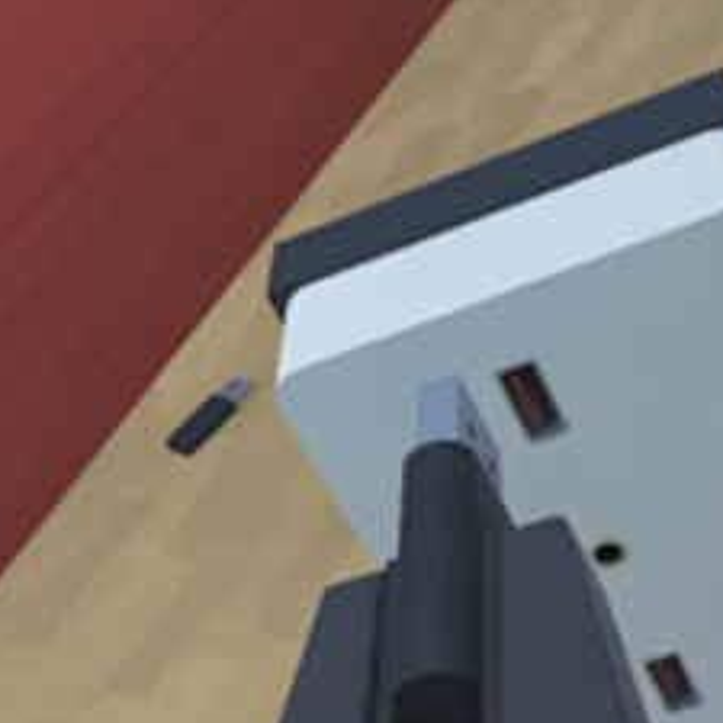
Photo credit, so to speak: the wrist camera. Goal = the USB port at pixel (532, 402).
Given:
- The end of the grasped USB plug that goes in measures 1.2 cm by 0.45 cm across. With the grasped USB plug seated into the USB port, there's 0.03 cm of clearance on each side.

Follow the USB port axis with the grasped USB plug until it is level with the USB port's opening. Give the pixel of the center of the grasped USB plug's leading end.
(453, 263)

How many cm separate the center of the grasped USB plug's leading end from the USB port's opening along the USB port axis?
3.15 cm

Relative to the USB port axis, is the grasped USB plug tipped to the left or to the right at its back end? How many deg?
2° left

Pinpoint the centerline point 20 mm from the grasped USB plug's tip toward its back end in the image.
(460, 555)

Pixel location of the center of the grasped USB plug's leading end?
(460, 419)

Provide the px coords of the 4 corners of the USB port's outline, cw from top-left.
(496, 373), (532, 361), (566, 429), (531, 441)

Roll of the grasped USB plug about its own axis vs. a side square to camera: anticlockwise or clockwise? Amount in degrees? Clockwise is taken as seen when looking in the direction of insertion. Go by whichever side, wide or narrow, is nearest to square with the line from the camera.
23° anticlockwise

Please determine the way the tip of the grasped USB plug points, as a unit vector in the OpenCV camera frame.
[0.00, -0.54, 0.84]

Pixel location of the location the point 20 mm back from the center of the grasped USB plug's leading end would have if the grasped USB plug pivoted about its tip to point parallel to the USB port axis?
(467, 553)

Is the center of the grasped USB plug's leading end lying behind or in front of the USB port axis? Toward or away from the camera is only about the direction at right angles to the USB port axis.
In front

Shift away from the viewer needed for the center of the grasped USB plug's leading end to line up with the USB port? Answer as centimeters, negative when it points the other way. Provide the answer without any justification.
2.27
